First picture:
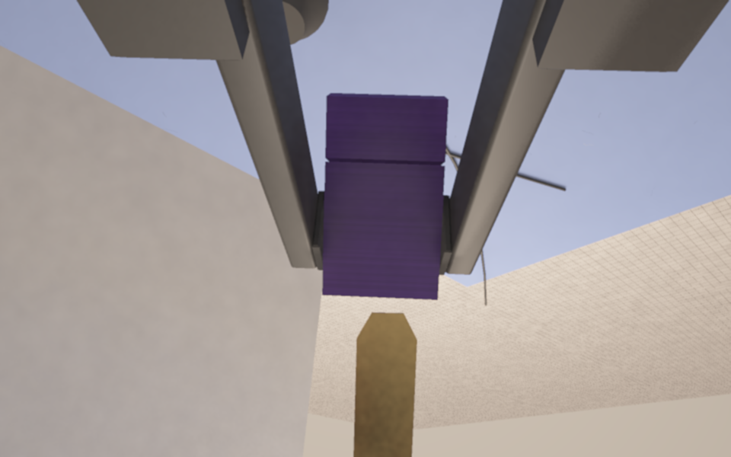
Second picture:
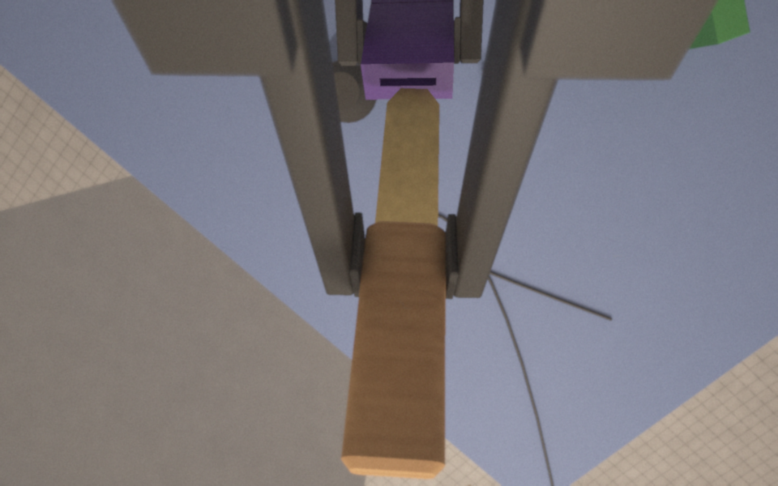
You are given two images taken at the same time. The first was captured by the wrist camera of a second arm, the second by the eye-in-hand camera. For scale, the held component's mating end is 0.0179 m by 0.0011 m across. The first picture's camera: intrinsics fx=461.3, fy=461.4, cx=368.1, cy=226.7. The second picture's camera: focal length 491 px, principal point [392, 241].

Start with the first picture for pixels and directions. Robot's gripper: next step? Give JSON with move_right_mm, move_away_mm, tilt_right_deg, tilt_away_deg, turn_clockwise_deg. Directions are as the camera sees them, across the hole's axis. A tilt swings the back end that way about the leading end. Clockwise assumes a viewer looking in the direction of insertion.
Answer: {"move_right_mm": -2.5, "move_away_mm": 1.8, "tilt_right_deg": 0, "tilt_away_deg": 0, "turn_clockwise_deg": -3}
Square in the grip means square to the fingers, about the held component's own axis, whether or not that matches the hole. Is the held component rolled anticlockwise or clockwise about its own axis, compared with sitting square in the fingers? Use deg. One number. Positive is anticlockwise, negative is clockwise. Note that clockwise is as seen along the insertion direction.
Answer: 0
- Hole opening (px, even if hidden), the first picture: [380, 290]
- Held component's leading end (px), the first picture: [387, 312]
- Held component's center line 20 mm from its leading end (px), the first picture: [385, 377]
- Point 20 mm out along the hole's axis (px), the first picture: [377, 355]
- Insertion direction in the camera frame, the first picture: [0.03, -0.99, -0.13]
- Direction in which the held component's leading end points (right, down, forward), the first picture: [0.03, -0.99, -0.13]
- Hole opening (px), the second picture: [407, 81]
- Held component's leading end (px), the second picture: [414, 89]
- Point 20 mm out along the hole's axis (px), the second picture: [405, 120]
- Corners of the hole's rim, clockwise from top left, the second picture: [379, 78], [436, 77], [436, 85], [380, 86]
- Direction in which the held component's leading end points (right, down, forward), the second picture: [0.06, -0.84, 0.55]
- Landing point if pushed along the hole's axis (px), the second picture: [414, 77]
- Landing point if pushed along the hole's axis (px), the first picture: [388, 292]
